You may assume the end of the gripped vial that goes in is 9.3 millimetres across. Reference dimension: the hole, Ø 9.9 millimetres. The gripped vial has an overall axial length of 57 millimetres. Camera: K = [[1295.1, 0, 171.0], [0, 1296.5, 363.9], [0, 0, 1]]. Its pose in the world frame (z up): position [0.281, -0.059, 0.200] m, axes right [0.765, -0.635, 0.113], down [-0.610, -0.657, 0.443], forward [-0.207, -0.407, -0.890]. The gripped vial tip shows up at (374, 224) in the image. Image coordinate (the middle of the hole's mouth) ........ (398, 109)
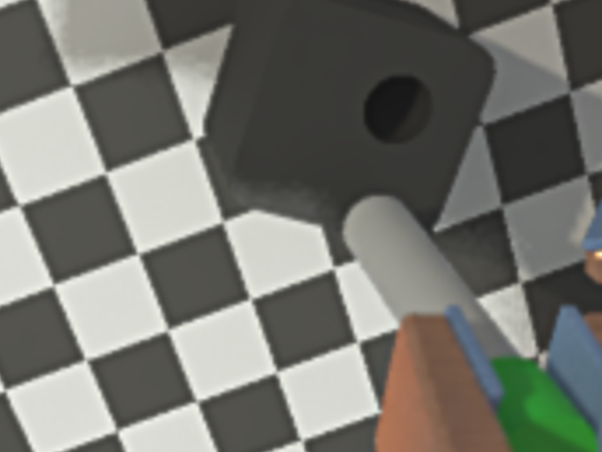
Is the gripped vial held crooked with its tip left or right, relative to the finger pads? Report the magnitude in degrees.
3° left
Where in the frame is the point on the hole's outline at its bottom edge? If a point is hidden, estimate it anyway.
(395, 144)
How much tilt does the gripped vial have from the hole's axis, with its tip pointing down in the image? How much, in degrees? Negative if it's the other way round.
-4
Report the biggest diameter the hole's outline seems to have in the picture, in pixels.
74
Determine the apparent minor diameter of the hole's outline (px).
65
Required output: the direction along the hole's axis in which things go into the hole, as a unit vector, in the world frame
[0.00, 0.00, -1.00]
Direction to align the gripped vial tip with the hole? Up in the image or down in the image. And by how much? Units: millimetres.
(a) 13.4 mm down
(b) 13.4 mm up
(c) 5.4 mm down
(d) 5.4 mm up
b
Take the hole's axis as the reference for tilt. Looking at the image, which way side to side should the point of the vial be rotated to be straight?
Right
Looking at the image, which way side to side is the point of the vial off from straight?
Left
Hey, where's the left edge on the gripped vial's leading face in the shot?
(345, 226)
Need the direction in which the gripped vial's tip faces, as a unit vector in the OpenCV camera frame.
[-0.16, -0.50, 0.85]
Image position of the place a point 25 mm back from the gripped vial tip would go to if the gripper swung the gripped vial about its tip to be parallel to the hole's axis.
(427, 297)
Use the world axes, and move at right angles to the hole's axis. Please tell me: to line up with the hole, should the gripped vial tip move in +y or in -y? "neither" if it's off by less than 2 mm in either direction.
+y
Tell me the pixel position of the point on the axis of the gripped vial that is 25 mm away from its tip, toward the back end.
(435, 310)
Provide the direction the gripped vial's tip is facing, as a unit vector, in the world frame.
[0.01, 0.09, -1.00]
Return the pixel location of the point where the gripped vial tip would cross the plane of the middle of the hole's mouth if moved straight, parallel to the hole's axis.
(359, 203)
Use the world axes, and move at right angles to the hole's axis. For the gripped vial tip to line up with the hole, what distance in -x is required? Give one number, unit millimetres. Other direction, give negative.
-12.1
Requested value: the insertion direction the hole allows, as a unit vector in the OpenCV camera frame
[-0.11, -0.44, 0.89]
